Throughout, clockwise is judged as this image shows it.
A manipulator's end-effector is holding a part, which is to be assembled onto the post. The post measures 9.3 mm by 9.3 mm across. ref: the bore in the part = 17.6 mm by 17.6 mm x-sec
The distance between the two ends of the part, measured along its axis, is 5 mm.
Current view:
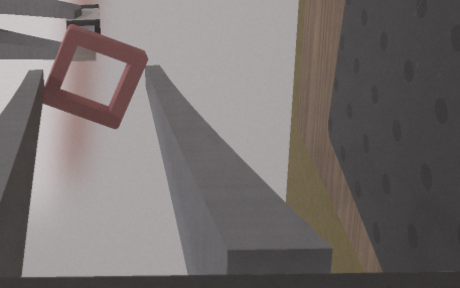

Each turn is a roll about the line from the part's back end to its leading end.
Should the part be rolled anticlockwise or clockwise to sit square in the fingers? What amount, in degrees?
Anticlockwise, 24°
